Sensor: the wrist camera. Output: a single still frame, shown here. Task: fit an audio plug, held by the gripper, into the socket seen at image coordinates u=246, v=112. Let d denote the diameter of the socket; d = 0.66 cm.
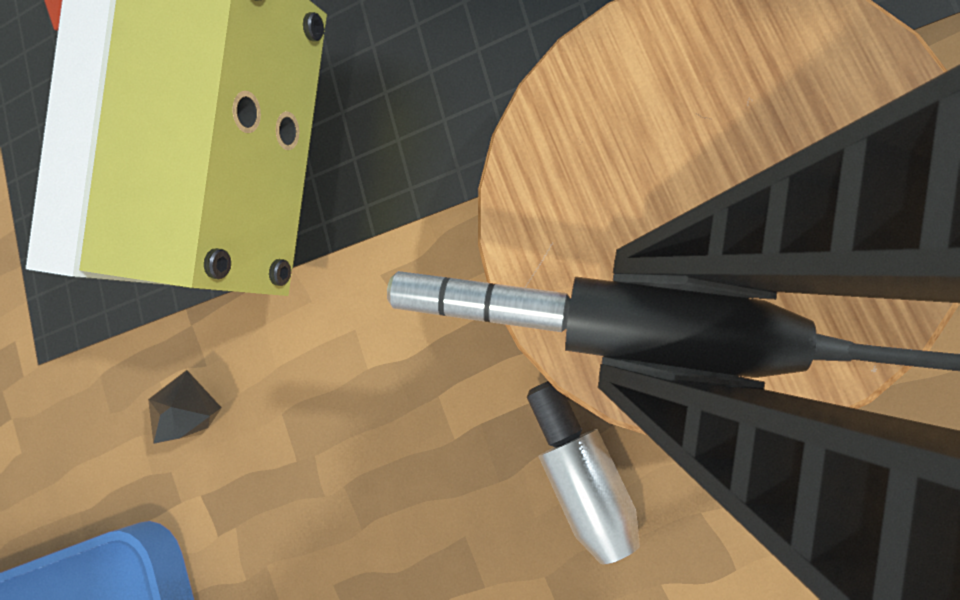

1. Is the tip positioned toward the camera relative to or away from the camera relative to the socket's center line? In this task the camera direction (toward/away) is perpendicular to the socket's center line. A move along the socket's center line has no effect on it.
toward
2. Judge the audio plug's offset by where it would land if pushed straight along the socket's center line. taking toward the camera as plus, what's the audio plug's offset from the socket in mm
+20.8 mm
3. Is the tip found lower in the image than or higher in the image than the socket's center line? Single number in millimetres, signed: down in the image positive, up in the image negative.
30.7
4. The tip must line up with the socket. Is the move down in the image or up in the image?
up
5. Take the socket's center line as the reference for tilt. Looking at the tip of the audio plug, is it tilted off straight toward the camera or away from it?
Toward
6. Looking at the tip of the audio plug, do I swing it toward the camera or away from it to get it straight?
Away
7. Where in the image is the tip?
(391, 289)
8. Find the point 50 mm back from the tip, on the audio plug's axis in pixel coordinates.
(699, 331)
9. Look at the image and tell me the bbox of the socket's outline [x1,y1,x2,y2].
[236, 96, 257, 127]
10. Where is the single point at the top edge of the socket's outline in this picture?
(247, 96)
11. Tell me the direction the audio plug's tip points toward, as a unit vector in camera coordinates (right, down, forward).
[-0.97, -0.13, 0.18]
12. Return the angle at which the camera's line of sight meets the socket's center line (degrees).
50 degrees
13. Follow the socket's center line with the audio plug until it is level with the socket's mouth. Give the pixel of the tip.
(168, 259)
